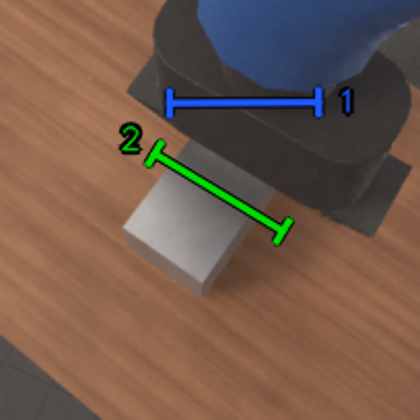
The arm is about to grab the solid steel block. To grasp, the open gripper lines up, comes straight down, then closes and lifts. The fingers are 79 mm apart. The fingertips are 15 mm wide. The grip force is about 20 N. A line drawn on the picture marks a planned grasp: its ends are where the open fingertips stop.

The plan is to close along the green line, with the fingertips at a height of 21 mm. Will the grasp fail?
No.
